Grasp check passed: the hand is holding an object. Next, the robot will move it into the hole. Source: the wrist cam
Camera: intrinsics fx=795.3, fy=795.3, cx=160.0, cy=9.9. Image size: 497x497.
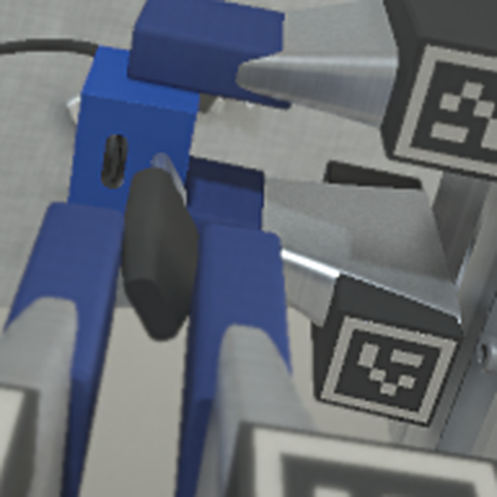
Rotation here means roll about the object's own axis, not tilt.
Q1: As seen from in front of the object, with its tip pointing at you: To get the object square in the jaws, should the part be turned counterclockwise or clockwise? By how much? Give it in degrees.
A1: counterclockwise, 30°
